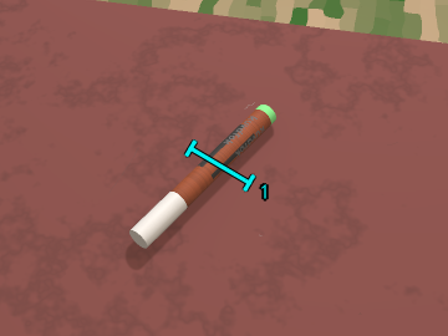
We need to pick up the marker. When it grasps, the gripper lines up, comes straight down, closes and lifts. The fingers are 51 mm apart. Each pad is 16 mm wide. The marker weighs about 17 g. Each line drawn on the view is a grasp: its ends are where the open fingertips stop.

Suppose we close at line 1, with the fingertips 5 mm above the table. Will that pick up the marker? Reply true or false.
true
